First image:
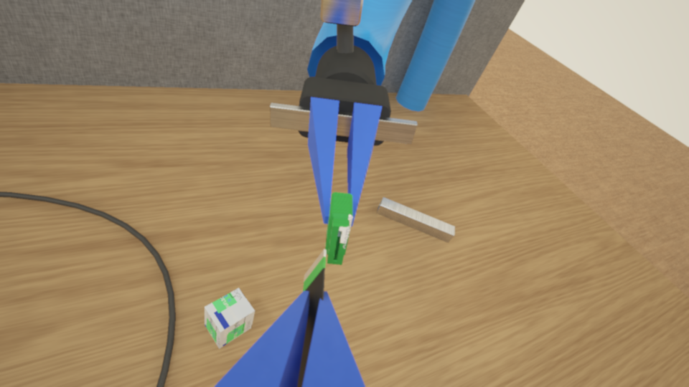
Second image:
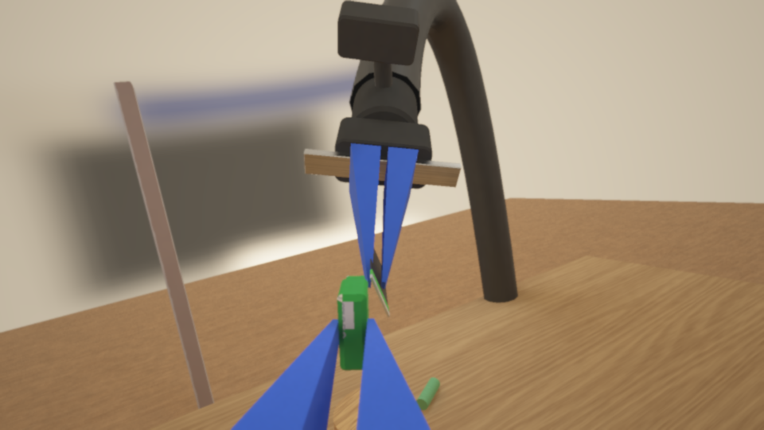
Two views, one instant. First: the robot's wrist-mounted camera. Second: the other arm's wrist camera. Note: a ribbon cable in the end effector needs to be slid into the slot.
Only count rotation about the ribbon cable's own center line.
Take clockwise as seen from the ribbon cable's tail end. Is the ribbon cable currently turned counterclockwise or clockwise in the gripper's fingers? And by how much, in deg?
clockwise, 28 deg

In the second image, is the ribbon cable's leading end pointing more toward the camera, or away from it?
toward

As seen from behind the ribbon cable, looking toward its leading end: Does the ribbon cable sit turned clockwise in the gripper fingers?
yes
